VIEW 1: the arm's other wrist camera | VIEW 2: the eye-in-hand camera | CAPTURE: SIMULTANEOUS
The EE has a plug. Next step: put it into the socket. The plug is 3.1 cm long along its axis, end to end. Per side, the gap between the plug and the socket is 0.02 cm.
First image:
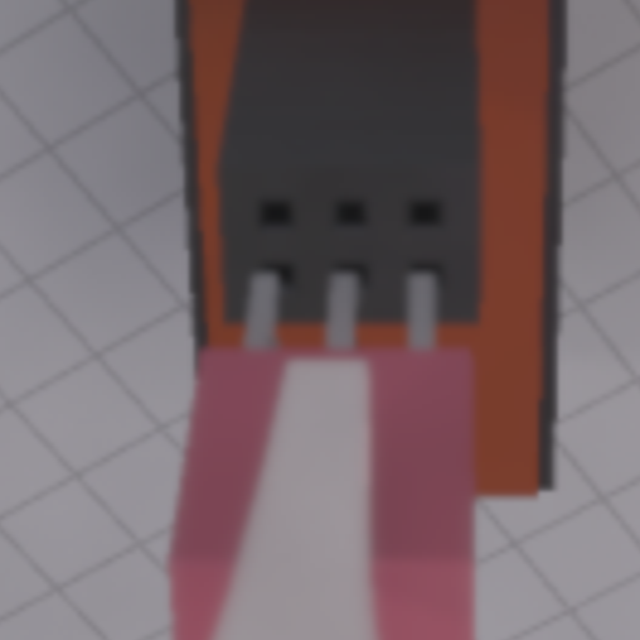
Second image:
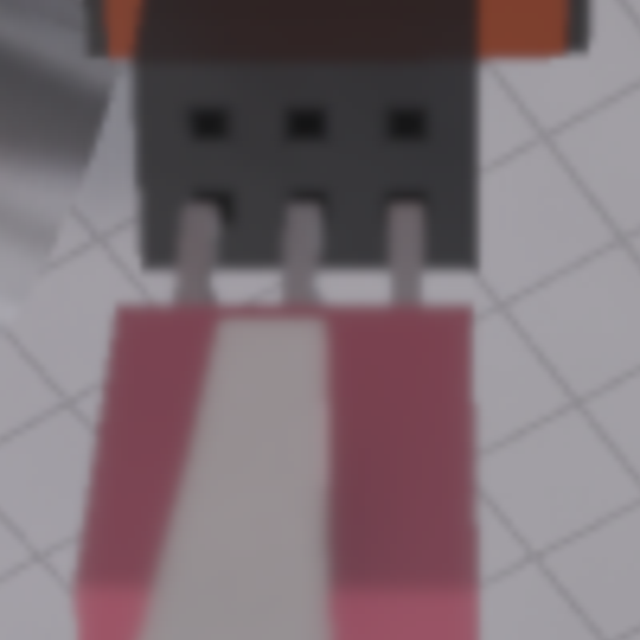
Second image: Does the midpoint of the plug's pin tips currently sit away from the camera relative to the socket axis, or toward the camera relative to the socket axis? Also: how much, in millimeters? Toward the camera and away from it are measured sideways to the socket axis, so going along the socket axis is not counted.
0.0 mm
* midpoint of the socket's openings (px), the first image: (350, 247)
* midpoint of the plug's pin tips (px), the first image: (344, 317)
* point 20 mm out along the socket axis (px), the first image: (339, 425)
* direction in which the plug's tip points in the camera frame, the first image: [-0.01, -0.44, 0.90]
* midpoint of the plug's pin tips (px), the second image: (304, 261)
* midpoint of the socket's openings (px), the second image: (307, 169)
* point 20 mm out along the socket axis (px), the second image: (293, 405)
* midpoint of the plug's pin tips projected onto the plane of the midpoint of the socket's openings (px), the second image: (310, 169)
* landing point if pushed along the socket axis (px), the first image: (349, 247)
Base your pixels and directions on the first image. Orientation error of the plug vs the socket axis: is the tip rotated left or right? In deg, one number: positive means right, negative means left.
0
